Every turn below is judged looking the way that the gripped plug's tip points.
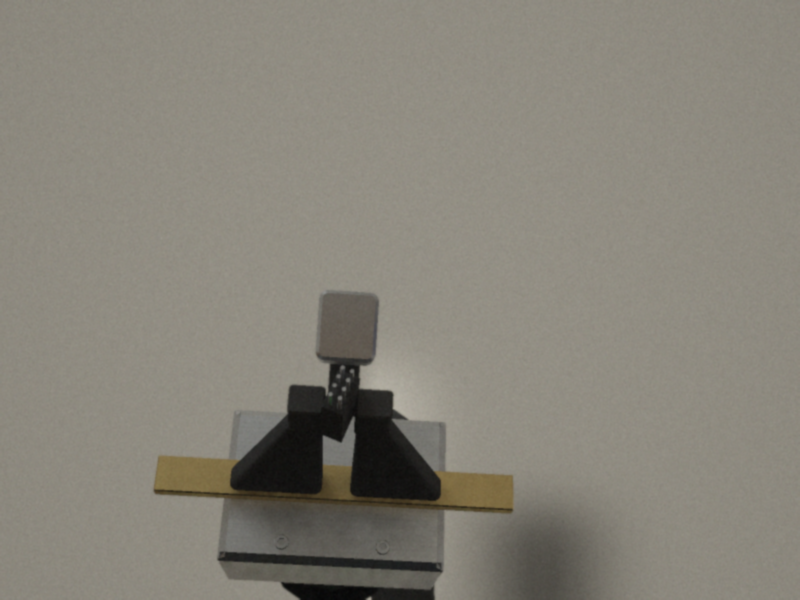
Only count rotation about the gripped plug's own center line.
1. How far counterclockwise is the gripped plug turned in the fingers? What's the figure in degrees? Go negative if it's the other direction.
19
